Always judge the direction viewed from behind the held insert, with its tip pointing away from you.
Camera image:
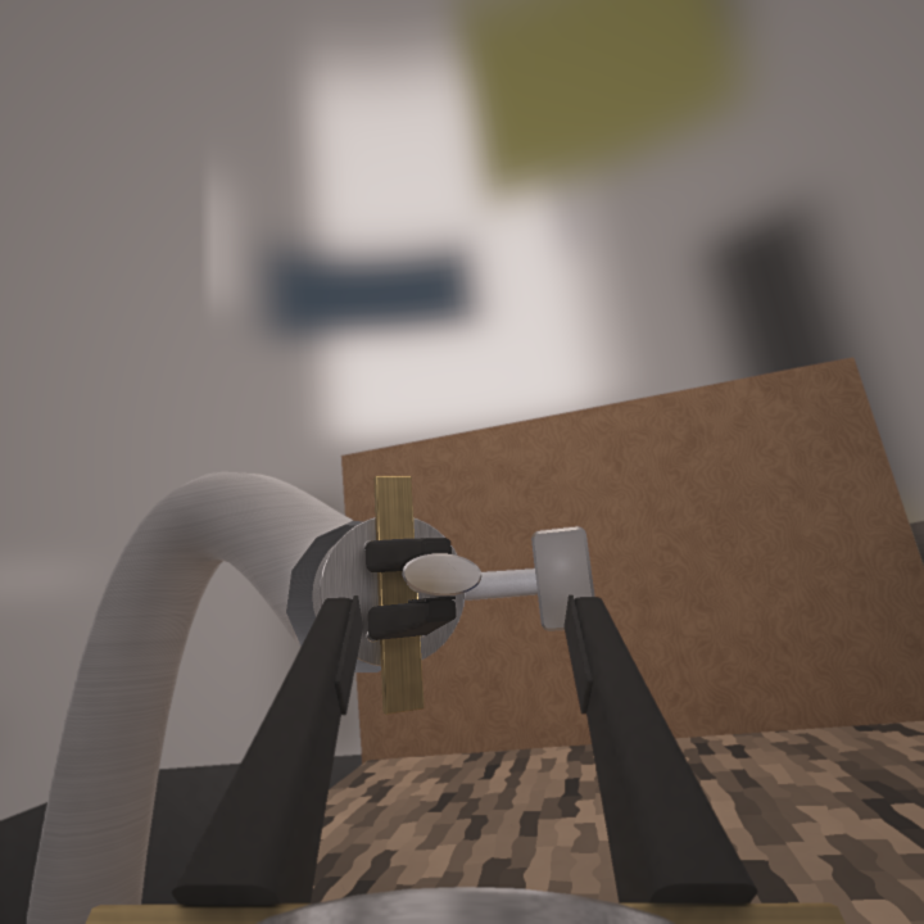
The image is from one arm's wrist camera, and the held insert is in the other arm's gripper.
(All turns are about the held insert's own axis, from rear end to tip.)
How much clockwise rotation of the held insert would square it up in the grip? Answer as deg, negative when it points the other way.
7
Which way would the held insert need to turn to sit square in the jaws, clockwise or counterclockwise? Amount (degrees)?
Clockwise, 7°
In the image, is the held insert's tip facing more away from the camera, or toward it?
Toward
